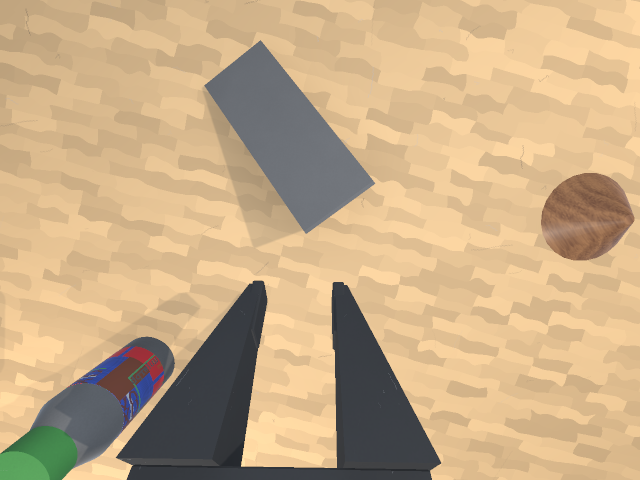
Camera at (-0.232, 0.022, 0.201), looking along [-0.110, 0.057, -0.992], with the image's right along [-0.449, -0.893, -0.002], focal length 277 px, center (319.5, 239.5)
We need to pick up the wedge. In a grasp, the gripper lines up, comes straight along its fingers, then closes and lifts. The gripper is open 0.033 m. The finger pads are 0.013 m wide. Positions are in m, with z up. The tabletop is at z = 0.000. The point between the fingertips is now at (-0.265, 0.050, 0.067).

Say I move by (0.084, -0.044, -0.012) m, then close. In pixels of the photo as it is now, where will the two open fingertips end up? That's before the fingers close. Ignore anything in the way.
(268, 100) and (334, 101)

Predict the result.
The fingers miss it, and close on air.

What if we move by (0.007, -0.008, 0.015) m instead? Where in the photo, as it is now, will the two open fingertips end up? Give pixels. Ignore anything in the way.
(268, 279) and (342, 280)

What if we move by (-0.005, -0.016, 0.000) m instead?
(299, 284) and (365, 285)

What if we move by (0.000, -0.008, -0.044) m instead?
(289, 265) and (340, 265)

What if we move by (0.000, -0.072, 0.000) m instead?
(397, 225) and (465, 226)

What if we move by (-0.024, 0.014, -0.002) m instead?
(264, 340) and (327, 341)

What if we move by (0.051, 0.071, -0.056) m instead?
(157, 247) and (204, 248)

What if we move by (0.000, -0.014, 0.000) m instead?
(291, 278) and (358, 279)
